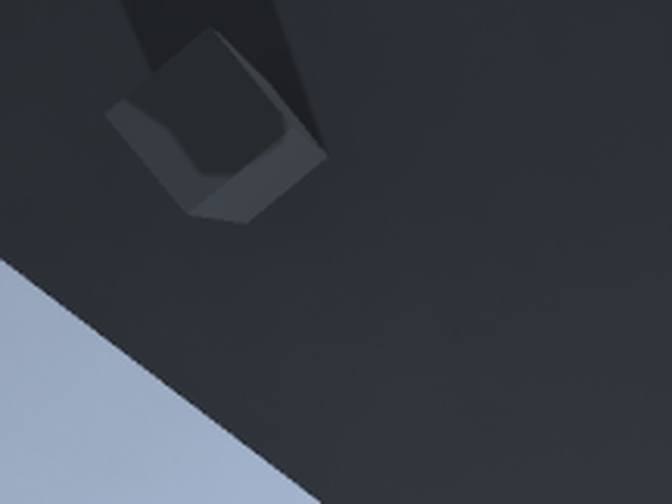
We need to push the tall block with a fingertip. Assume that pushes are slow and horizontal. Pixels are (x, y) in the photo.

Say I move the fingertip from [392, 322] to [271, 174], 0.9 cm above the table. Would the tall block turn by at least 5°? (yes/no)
no
